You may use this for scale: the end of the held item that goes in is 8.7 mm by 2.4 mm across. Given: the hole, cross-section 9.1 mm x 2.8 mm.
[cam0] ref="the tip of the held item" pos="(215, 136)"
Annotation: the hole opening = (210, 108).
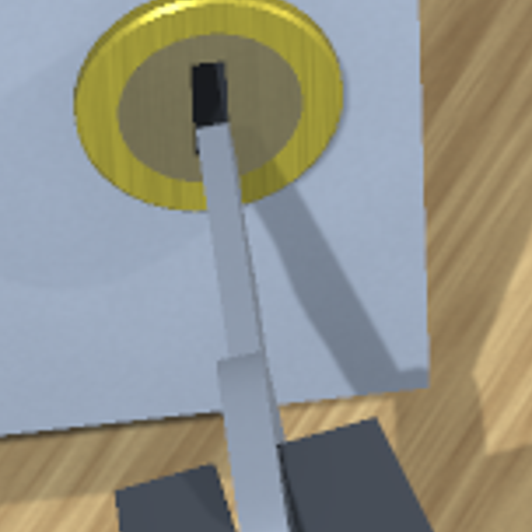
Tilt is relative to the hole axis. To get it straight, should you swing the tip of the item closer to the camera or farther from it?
farther
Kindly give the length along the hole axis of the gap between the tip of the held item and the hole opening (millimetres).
3.6 mm
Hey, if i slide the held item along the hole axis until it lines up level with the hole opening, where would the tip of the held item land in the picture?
(211, 108)
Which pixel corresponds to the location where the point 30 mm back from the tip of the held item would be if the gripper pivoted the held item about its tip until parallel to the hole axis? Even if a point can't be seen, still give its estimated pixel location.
(255, 379)
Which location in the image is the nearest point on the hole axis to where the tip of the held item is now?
(214, 135)
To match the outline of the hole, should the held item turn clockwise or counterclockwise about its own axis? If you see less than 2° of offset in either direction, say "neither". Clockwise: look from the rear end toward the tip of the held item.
clockwise
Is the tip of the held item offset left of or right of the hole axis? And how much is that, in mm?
right, 0.1 mm
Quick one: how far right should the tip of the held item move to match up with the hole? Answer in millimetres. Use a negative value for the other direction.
-0.1
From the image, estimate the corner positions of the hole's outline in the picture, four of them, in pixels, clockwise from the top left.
(190, 64), (225, 60), (230, 152), (195, 155)
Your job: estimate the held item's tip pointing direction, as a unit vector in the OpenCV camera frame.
[-0.19, -0.66, 0.73]
